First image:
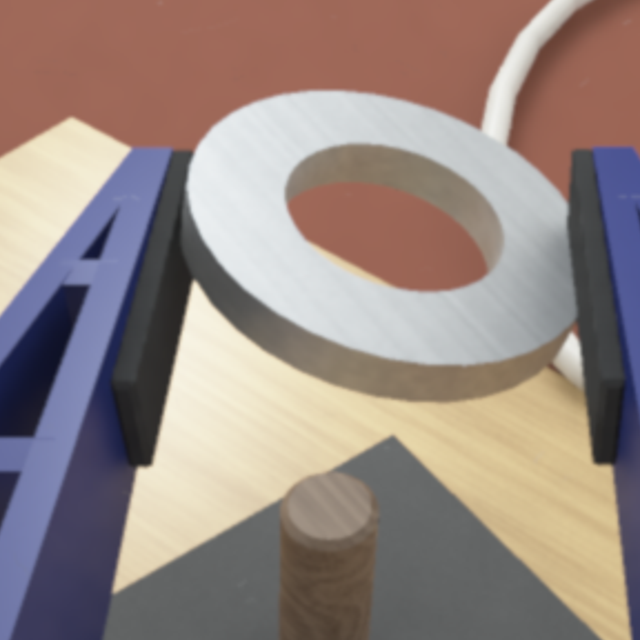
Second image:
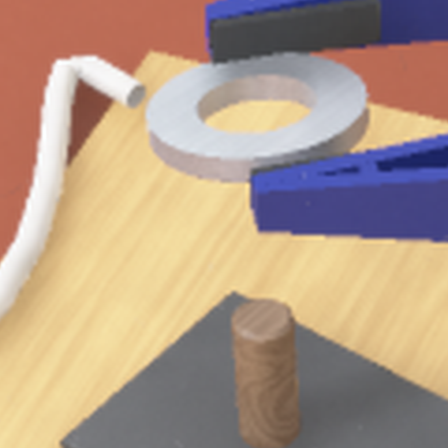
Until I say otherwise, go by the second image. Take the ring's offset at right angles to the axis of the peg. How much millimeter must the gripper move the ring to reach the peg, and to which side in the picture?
1.8 mm to the left
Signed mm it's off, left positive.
-1.8 mm
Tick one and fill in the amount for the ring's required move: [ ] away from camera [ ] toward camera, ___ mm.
Toward camera, 4.5 mm
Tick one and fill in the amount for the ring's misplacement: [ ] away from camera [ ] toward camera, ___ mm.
Away from camera, 4.5 mm
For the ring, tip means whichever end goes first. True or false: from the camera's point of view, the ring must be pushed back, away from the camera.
False
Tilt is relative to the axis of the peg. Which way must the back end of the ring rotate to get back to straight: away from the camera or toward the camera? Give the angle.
Toward the camera, 12°
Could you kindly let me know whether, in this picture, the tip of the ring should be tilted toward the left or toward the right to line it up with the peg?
The tip should be tilted toward the left.
